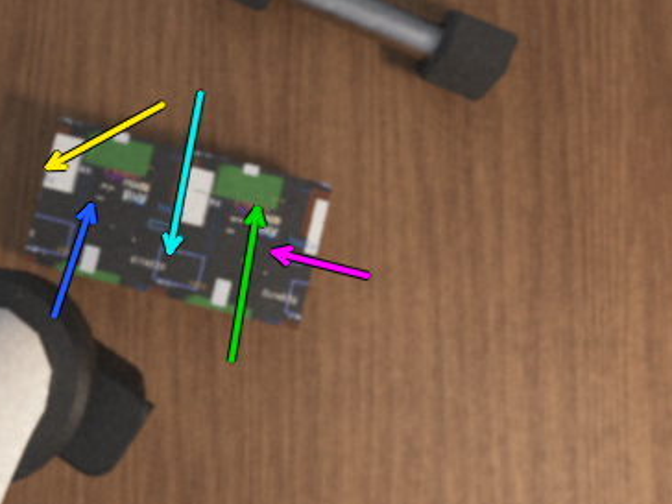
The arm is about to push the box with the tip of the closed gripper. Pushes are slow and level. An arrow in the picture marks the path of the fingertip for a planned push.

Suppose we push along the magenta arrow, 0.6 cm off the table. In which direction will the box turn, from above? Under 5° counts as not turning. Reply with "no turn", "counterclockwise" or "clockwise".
no turn
